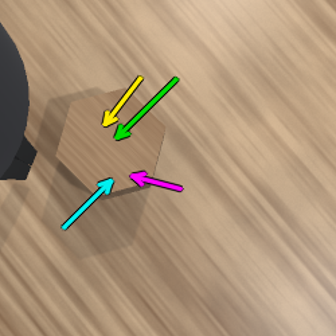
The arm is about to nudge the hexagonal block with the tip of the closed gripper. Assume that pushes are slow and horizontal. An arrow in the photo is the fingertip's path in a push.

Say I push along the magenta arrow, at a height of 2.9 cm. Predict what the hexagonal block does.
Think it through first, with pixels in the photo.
The push goes from [180, 188] to [132, 176].
In the photo, it goes mostly left.
The center of mass is at [113, 147].
The push's line passes below the center of mass.
Pushing left, below the center of mass, turns it clockwise.
Answer: It slides, and turns clockwise by about 10° (seen from above).
